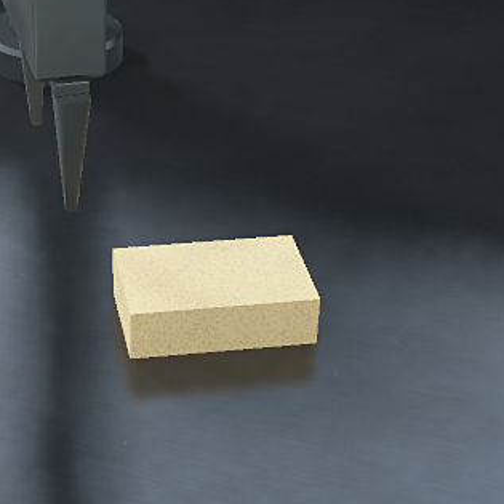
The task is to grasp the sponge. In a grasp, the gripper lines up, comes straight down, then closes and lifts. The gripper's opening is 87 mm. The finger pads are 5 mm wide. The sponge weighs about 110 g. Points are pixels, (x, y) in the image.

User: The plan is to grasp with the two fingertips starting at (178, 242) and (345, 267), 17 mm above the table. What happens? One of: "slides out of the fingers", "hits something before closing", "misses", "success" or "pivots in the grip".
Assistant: slides out of the fingers
